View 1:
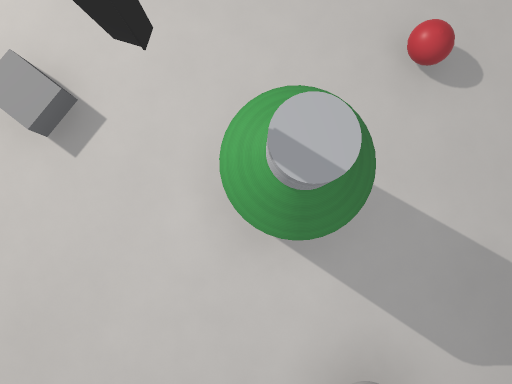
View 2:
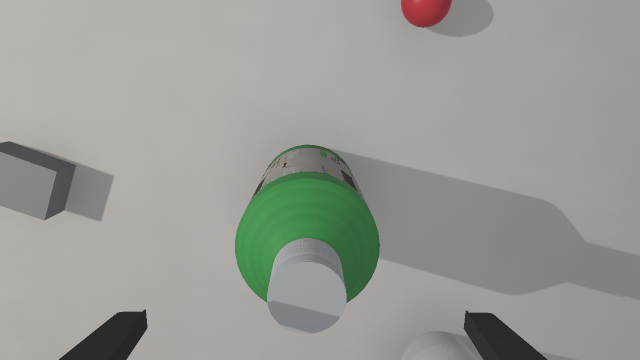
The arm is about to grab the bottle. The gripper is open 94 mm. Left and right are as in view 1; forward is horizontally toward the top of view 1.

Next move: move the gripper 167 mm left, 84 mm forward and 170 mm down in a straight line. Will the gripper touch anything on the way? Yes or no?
Yes
